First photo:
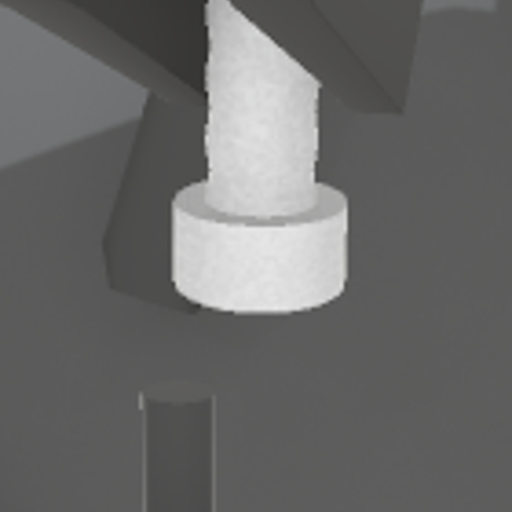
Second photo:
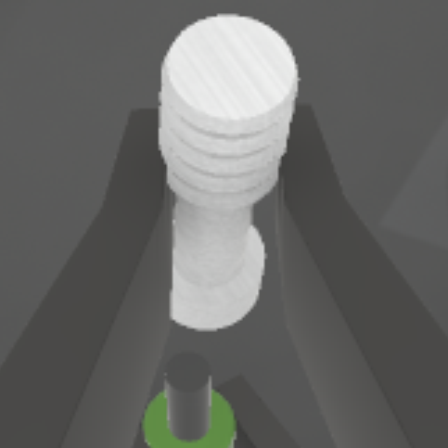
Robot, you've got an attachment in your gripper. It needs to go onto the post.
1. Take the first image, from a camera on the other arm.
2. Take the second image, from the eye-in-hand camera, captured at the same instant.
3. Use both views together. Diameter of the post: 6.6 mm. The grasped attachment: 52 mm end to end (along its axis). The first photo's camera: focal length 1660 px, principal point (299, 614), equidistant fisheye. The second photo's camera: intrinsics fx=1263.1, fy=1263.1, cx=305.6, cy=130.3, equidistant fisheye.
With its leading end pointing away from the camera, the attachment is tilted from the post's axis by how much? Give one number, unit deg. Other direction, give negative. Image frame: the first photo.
+6
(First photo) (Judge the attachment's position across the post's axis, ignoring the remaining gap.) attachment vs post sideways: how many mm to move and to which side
7 mm, left
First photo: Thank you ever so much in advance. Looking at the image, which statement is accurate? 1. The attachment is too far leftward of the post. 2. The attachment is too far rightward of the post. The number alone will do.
2
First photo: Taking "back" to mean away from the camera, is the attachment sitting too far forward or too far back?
too far back
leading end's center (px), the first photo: (259, 284)
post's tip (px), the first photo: (178, 391)
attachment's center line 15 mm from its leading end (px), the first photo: (262, 127)
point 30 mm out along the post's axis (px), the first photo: (179, 54)
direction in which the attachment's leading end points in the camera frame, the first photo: [-0.02, 0.85, 0.52]
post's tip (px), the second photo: (187, 371)
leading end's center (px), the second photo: (205, 280)
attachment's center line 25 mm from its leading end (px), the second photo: (215, 192)
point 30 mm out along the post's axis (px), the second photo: (185, 258)
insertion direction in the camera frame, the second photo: [-0.07, 0.62, 0.78]
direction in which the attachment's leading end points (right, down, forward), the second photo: [-0.12, 0.54, 0.83]
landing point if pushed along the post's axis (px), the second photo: (205, 308)
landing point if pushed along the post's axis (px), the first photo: (258, 366)
